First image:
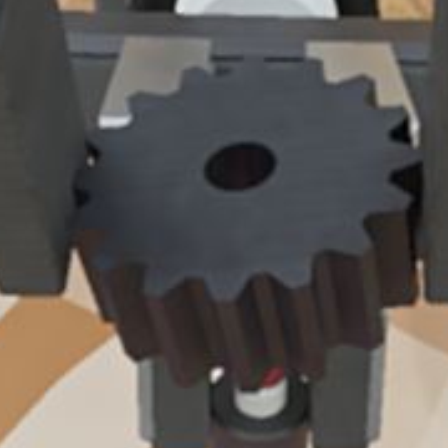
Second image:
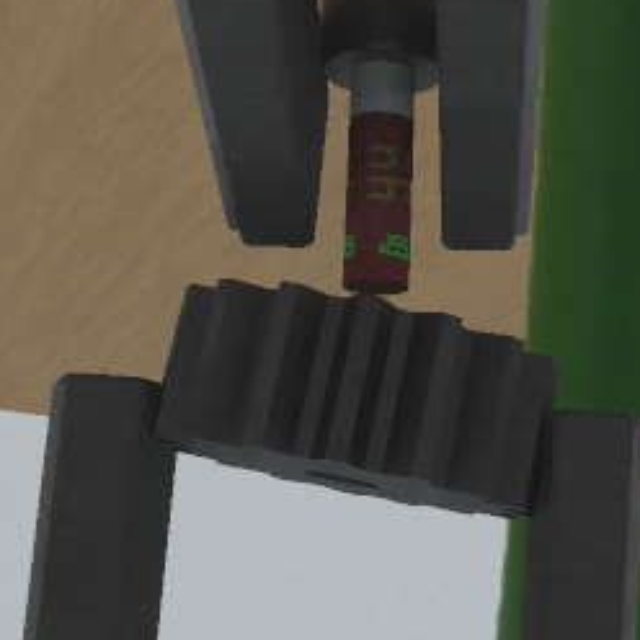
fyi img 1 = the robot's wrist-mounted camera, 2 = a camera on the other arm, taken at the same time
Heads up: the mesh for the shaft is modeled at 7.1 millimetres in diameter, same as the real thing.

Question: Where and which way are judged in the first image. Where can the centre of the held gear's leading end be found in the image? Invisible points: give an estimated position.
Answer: (261, 261)
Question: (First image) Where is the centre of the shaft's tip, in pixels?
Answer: (263, 275)
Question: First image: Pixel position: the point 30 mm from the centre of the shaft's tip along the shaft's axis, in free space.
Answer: (268, 84)
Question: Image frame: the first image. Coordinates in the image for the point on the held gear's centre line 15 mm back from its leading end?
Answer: (241, 170)
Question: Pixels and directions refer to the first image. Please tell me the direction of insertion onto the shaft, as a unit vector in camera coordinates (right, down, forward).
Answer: [-0.05, 0.68, 0.73]
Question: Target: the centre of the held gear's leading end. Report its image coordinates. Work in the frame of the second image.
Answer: (372, 336)
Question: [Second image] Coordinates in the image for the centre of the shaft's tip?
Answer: (375, 287)
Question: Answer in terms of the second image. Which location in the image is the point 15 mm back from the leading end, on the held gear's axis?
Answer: (342, 473)
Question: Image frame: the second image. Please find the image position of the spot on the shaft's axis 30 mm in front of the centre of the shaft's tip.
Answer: (365, 575)
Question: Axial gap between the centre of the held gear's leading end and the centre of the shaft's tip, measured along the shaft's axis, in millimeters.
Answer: 4.8 mm
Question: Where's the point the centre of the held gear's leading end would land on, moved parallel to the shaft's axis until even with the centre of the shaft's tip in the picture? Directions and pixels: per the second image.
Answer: (374, 292)
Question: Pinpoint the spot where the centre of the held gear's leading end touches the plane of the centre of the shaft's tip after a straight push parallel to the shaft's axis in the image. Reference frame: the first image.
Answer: (261, 288)
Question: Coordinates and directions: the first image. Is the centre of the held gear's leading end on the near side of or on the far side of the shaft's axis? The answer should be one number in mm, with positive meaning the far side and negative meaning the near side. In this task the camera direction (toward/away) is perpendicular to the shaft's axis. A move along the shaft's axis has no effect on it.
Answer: -2.3
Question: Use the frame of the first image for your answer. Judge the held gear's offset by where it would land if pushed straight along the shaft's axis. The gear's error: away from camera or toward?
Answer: Toward the camera.
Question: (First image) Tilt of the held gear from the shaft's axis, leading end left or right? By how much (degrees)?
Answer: Right, 10°
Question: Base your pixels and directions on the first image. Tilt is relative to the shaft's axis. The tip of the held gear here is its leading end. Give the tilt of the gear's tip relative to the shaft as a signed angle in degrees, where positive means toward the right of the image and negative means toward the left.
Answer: +10°
